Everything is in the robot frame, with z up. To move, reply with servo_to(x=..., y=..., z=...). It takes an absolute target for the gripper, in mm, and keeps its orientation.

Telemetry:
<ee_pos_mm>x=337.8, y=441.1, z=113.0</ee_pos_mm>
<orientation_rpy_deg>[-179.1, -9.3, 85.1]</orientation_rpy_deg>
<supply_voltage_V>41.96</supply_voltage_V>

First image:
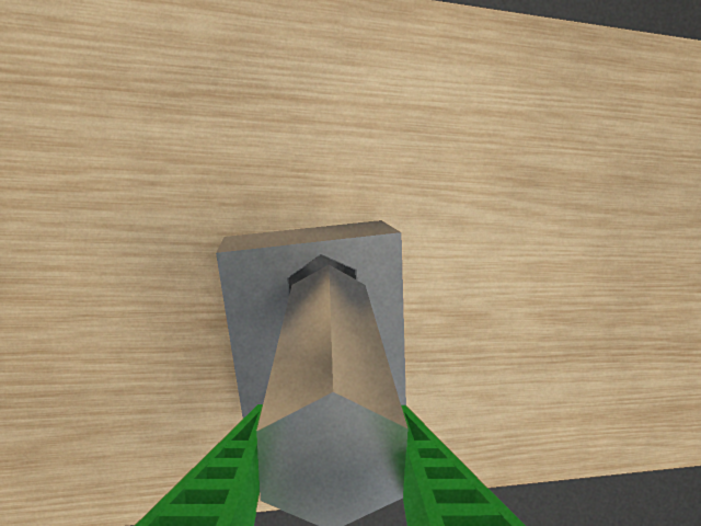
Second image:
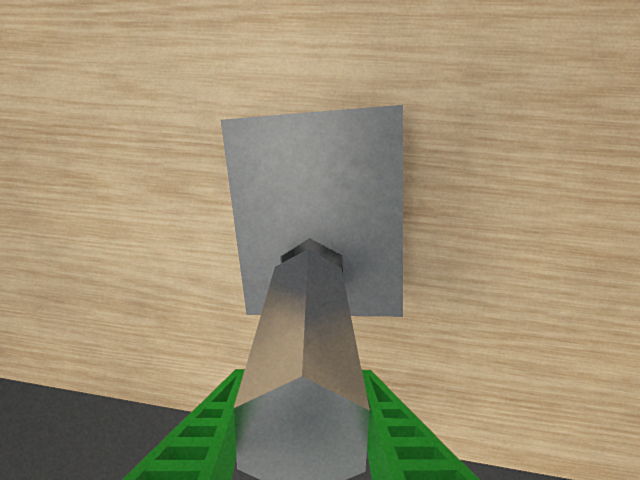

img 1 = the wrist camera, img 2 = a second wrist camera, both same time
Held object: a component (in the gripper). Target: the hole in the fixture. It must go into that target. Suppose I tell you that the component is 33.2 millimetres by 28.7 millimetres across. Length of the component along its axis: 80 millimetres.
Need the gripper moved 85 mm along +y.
servo_to(x=337.8, y=526.1, z=113.0)
